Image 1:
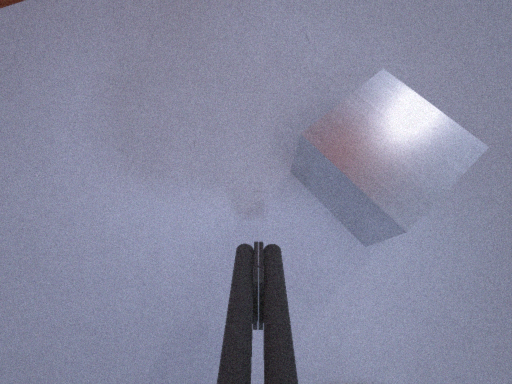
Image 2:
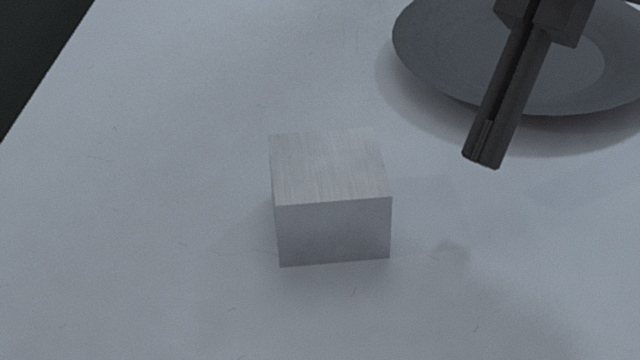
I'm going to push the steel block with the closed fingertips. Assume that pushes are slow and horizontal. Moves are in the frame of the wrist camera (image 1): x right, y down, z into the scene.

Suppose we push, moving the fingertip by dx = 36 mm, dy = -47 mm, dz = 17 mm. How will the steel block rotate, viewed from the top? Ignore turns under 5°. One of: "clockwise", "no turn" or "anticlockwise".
clockwise

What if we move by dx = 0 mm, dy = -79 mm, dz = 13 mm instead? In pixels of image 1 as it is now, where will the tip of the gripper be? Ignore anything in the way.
(258, 84)

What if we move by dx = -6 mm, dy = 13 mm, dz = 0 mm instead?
(243, 295)

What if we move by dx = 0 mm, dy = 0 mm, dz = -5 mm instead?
(258, 267)

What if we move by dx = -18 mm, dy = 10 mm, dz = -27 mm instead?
(200, 322)

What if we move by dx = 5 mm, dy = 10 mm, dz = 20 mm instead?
(268, 271)

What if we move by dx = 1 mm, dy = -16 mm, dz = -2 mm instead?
(260, 224)
